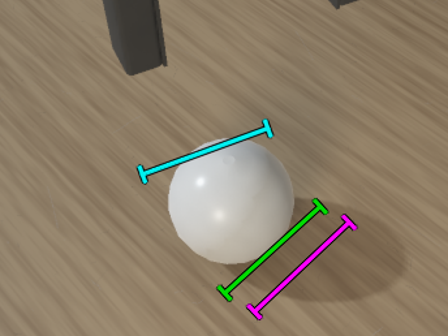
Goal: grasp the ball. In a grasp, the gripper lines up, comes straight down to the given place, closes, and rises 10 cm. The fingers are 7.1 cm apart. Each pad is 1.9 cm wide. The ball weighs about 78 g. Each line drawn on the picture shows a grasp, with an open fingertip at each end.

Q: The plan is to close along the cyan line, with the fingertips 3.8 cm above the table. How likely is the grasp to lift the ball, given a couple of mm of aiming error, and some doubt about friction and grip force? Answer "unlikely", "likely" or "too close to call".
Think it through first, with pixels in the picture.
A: Open fingertips: (142, 174) and (267, 128)
Way in: clear.
The fingers overlap it by 1.6 cm from their tips.
They meet a corner or a slope.
That's too steep for friction to hold.
Answer: unlikely
